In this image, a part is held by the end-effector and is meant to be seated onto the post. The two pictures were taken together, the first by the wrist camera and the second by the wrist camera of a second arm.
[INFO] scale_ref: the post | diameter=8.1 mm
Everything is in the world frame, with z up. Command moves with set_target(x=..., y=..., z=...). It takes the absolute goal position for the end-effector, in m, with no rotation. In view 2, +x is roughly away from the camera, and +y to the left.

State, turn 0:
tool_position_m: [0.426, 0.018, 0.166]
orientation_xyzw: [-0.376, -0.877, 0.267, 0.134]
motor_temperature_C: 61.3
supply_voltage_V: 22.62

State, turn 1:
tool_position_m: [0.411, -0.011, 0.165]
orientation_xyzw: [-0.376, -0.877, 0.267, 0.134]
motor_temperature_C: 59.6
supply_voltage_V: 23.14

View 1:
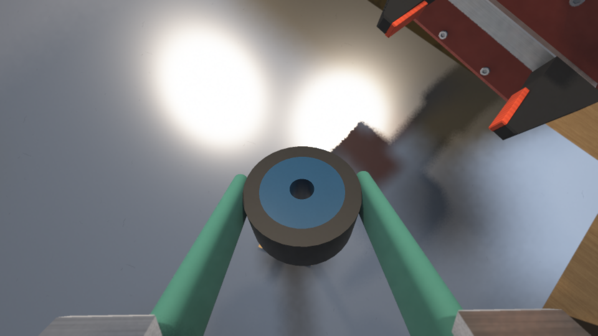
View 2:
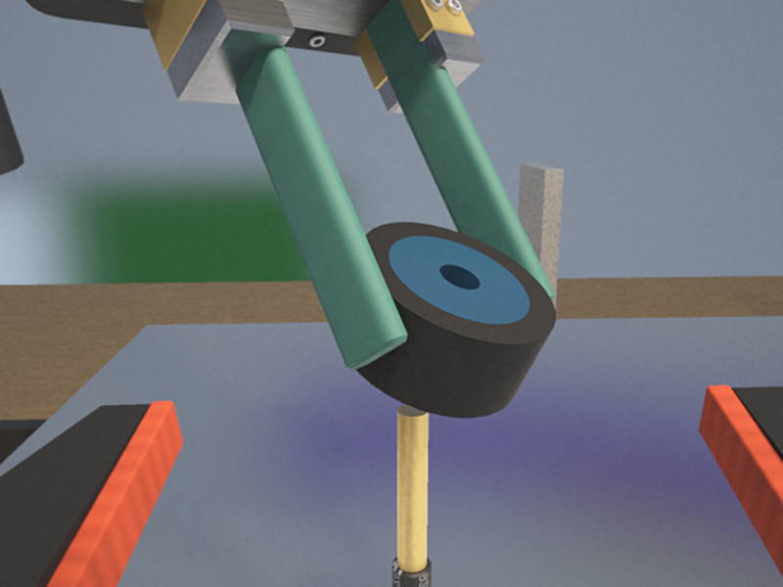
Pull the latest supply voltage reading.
23.14 V

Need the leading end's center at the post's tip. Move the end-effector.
set_target(x=0.420, y=-0.008, z=0.145)

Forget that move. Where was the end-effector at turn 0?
[0.426, 0.018, 0.166]

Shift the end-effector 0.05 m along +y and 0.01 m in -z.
set_target(x=0.411, y=0.039, z=0.155)
